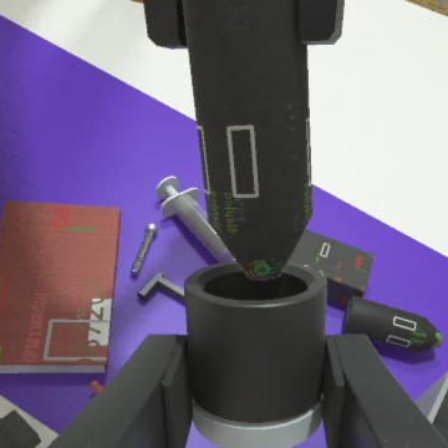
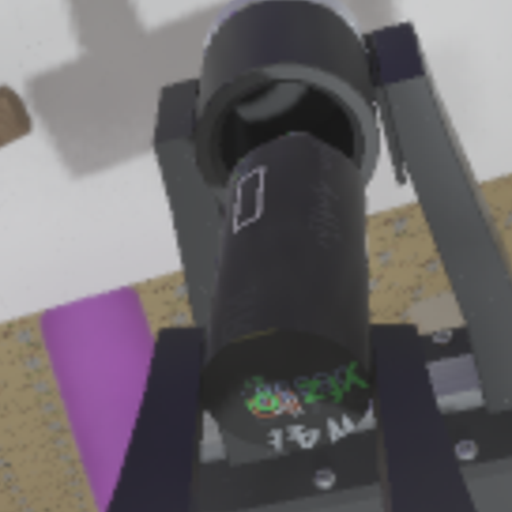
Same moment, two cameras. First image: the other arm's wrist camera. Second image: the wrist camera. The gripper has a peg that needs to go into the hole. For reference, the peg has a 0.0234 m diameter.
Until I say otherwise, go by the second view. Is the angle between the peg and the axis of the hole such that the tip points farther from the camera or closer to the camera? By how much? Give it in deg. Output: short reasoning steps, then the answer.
If it were straight, the peg would be seen about 30° from end-on
It's seen about 33° from end-on
Its back end leans 33 - 30 = 3° farther from the camera, so its tip points closer to the camera
Final answer: 3° closer
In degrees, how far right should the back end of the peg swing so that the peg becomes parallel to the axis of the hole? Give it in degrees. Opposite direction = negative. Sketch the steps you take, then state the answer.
Tip at (298, 151)
50 mm back along its center line: (288, 346)
If it were straight, that would be at (305, 332)
The difference has a component of 17.1 px left
At about 7.08 px/mm, that's 17.1 / 7.08 = 2.4 mm
Its back end leans asin(2.4 / 50) = 3° that way, so its tip points right
Final answer: 3
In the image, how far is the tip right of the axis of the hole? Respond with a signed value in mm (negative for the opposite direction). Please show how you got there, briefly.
Tip at (298, 151), hole at (287, 149)
Gap along the axis ≈ 1.2 mm
Pushed straight in, it lands at (298, 147)
Its miss has a component of 11.5 px right
Scale that way ≈ 5.61 px/mm
Offset = 11.5 / 5.61 = 2.0 mm
Final answer: 2.0
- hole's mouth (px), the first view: (255, 279)
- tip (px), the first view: (264, 274)
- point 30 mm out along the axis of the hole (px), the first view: (253, 145)
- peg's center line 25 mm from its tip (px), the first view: (256, 165)
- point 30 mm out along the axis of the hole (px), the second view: (289, 247)
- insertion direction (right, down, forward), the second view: [-0.01, -0.61, 0.79]
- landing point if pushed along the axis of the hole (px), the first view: (264, 279)
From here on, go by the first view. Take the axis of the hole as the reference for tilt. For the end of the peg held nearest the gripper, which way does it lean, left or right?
left
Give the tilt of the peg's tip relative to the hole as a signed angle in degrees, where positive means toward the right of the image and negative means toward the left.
+3°
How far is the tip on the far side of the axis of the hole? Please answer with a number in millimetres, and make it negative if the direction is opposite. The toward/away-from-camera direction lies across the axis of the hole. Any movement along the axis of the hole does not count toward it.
-0.2
